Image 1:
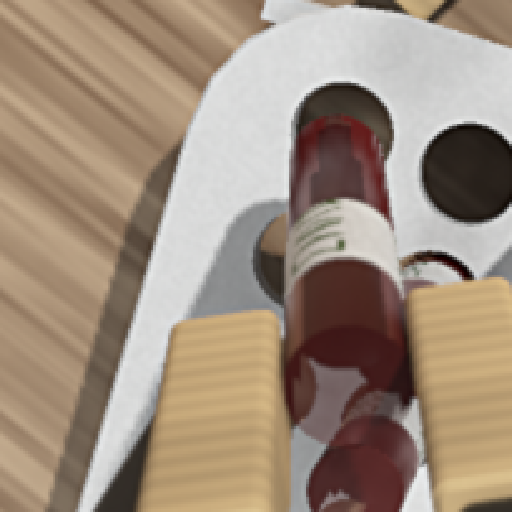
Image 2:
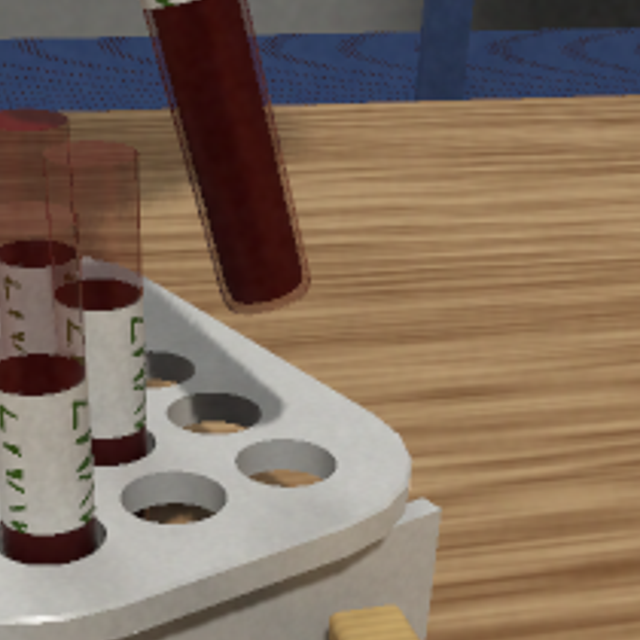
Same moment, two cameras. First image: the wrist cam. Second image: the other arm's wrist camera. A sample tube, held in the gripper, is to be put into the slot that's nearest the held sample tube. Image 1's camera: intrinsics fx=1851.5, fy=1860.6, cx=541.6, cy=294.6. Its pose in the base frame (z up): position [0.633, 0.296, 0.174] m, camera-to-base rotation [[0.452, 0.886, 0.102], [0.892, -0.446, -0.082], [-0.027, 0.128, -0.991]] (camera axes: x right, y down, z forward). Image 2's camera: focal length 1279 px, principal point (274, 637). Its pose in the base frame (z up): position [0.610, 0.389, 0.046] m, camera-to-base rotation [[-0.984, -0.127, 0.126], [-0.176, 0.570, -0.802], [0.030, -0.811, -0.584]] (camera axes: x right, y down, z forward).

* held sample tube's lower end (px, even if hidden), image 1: (336, 157)
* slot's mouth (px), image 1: (342, 133)
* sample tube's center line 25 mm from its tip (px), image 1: (341, 243)
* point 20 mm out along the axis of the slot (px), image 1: (313, 142)
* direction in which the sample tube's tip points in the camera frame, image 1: [-0.12, -0.35, 0.93]
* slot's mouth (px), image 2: (286, 462)
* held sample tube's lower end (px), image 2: (268, 297)
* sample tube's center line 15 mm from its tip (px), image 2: (229, 140)
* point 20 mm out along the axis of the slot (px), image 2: (293, 277)
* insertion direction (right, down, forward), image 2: [-0.03, 0.81, 0.58]
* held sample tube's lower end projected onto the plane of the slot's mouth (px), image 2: (264, 464)
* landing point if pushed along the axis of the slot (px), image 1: (360, 148)

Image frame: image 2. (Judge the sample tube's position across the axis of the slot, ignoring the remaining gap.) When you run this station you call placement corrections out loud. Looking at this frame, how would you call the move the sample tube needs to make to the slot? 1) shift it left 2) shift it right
2

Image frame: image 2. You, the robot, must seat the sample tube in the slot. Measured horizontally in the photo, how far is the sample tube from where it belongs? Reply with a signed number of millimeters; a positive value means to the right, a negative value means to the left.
-2.3 mm

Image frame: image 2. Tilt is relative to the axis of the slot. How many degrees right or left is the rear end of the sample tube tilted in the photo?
15.4° left.

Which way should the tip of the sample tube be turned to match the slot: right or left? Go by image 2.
Left

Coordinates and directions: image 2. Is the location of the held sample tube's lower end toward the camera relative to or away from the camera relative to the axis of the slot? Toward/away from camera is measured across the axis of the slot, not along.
toward

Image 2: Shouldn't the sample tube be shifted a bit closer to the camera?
No
